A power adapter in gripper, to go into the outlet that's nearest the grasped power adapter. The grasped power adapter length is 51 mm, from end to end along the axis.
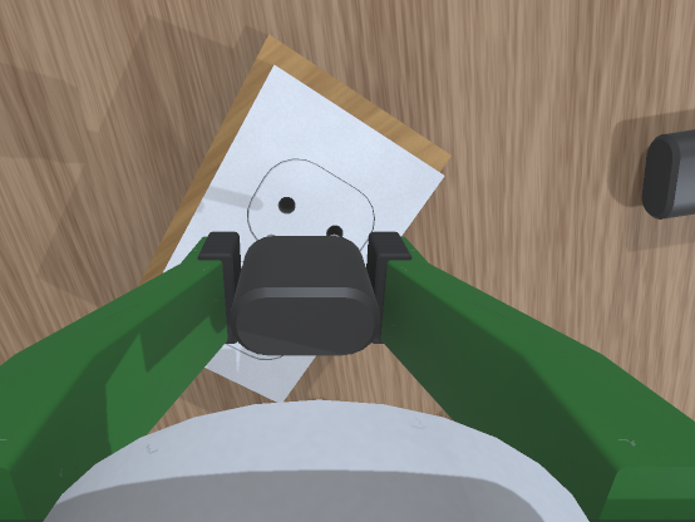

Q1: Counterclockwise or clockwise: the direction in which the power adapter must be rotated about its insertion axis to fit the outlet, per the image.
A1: clockwise
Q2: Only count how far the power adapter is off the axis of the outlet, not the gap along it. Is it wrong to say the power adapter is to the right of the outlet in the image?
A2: Yes
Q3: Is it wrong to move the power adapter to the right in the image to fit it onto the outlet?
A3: No
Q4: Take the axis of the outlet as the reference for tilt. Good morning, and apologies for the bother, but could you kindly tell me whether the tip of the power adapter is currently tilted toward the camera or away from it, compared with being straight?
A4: Toward
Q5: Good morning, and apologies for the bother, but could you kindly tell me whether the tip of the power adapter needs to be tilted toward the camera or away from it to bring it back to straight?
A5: Away
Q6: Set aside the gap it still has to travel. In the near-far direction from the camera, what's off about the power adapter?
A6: It's too far from the camera.
